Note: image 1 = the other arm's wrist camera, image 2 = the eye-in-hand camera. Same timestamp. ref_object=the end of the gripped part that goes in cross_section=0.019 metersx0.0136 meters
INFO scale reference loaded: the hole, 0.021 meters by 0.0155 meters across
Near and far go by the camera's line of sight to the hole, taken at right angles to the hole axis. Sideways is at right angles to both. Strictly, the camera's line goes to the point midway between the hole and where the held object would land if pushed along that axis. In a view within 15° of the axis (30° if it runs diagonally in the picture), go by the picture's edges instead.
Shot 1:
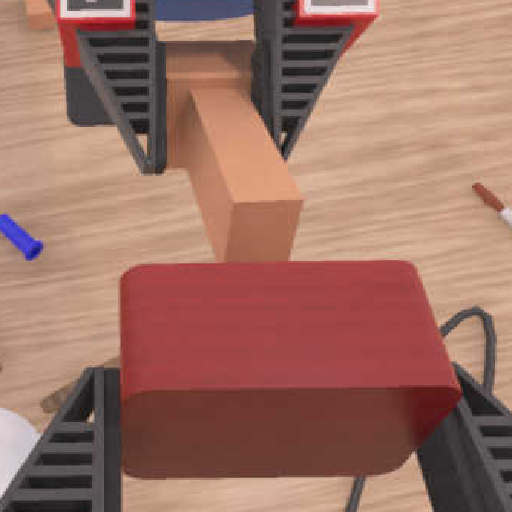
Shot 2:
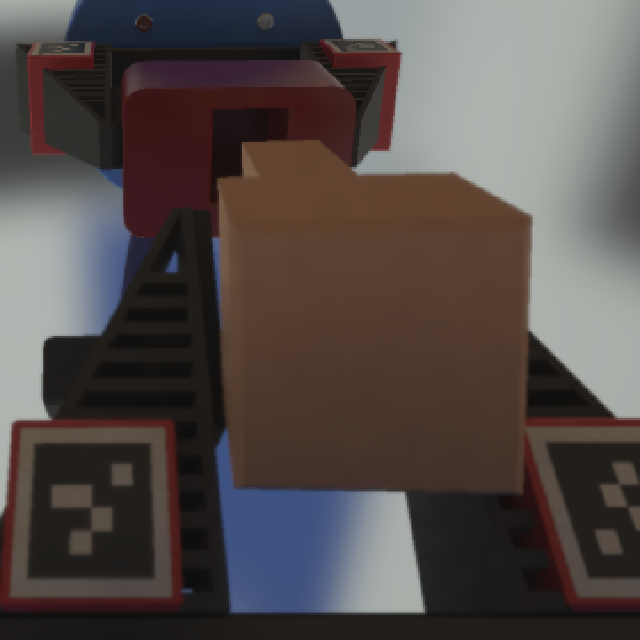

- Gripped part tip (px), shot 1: (260, 240)
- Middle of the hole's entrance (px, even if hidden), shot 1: (268, 326)
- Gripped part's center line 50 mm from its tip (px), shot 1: (210, 119)
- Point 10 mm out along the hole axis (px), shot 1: (260, 281)
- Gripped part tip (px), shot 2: (280, 193)
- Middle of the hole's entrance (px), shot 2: (249, 158)
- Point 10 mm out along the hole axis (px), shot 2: (257, 176)
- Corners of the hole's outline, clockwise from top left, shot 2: (213, 110), (290, 109), (283, 203), (210, 204)
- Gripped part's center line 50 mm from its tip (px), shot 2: (337, 290)
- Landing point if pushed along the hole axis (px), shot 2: (259, 151)
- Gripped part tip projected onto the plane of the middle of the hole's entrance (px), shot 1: (277, 330)
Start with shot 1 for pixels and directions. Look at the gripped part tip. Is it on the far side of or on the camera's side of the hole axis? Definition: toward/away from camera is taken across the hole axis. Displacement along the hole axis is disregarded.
Far side
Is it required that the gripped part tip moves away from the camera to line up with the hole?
No
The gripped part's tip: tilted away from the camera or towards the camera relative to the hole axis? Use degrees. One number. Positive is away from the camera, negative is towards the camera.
-9
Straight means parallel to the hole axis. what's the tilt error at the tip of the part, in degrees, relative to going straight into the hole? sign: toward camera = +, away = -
+9°
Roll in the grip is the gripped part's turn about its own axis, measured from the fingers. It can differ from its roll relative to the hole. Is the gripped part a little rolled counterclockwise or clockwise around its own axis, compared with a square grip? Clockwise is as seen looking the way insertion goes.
Counterclockwise
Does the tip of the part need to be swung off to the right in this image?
No.
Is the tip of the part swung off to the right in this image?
Yes.
